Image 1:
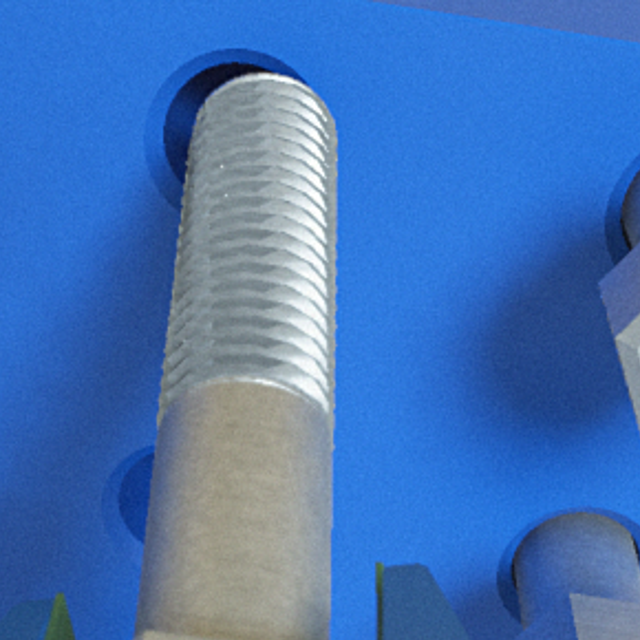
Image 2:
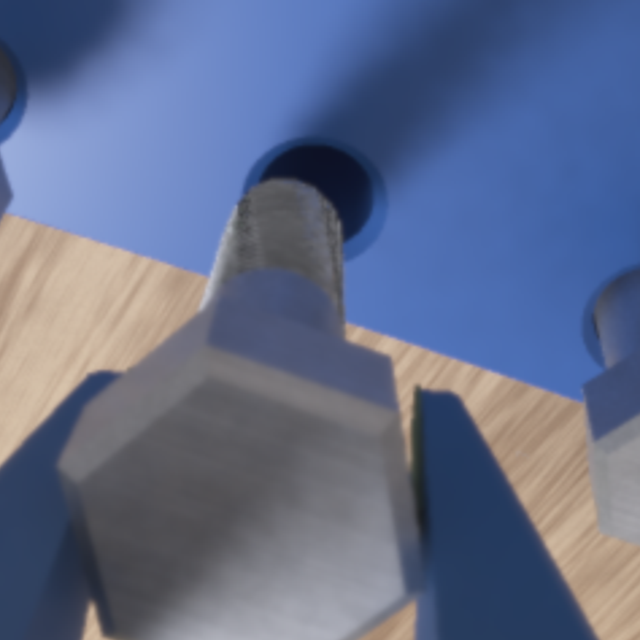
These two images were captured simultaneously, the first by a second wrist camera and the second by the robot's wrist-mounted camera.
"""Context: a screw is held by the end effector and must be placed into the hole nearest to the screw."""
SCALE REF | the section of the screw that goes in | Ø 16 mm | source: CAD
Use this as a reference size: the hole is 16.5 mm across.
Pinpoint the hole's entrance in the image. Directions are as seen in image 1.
(234, 143)

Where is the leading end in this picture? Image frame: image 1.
(263, 136)

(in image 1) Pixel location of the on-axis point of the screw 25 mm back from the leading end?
(254, 280)

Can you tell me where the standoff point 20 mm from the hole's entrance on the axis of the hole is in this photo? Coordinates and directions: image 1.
(222, 207)

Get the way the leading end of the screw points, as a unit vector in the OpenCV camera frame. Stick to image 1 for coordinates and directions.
[0.08, -0.77, 0.63]

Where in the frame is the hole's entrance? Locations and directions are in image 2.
(314, 203)

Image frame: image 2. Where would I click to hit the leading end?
(284, 234)

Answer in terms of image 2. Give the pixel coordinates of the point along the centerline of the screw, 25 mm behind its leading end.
(277, 282)

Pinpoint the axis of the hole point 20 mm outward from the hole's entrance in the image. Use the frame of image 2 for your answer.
(307, 273)

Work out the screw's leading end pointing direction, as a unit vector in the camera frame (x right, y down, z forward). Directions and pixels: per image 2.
[0.08, -0.38, 0.92]

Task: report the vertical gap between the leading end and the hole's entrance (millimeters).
6

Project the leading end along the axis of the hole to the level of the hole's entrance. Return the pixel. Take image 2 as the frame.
(286, 215)

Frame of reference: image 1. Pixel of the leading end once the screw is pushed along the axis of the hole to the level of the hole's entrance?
(266, 119)

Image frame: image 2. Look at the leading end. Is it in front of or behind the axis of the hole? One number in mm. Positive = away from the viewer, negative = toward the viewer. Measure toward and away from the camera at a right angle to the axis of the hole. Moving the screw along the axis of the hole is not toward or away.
+2

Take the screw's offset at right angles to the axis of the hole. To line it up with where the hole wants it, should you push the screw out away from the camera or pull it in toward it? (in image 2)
Pull in

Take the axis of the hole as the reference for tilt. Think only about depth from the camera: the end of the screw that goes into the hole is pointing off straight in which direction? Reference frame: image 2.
Away from the camera

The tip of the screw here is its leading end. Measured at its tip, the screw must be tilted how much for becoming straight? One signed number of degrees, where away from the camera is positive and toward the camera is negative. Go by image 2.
-14°

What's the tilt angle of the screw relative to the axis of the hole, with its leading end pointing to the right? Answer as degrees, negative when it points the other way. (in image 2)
0

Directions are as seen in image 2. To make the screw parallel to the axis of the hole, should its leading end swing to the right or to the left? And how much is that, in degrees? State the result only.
0 degrees

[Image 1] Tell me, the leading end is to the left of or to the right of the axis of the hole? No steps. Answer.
right

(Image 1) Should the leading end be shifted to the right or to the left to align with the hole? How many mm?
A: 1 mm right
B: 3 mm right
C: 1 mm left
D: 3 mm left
D
